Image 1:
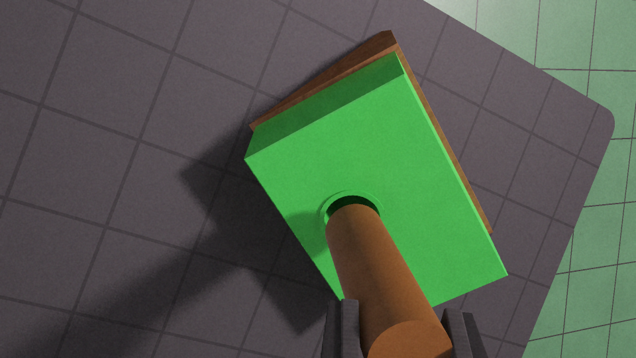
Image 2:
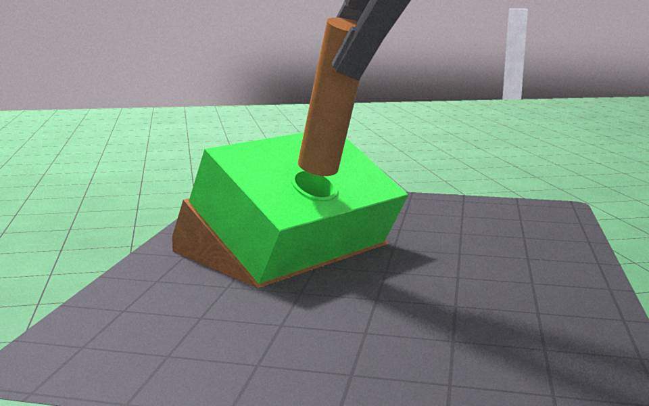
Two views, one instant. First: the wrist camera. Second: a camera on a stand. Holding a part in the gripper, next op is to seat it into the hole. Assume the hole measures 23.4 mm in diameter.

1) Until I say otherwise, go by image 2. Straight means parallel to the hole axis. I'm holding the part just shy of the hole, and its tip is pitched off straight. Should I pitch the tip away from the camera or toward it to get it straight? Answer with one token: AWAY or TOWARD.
AWAY
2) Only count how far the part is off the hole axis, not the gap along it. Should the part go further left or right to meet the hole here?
right
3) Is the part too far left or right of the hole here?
left
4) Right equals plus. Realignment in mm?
2.0 mm
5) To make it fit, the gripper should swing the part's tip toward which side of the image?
Left
